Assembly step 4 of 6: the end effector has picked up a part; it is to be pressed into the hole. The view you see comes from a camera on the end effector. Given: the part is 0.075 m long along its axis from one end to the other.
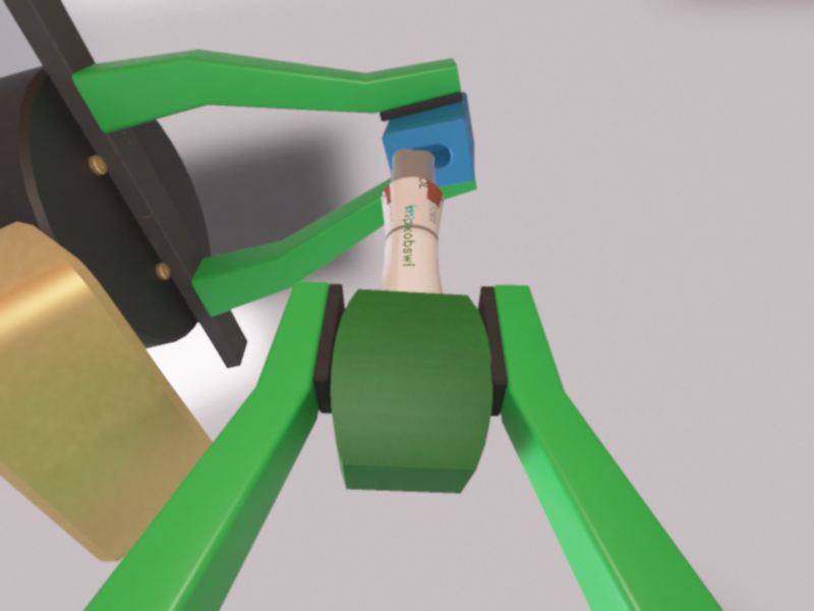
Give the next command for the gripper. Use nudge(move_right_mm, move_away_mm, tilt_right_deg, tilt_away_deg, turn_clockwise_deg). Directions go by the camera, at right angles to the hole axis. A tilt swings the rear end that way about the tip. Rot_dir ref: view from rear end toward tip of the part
nudge(3.6, 3.1, -8, -18, -18)
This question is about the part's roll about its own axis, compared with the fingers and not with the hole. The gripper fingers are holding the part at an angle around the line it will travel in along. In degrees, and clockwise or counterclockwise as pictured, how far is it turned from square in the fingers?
4 degrees, clockwise
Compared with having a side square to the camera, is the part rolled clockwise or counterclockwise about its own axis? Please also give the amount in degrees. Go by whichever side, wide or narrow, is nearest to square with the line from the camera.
3 deg clockwise
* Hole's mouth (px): [428, 158]
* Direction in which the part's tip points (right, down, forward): [0.02, -0.84, 0.54]
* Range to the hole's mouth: 13.6 cm
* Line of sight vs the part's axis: 41 deg
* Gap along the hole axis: 9 mm
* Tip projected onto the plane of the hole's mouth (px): [417, 144]
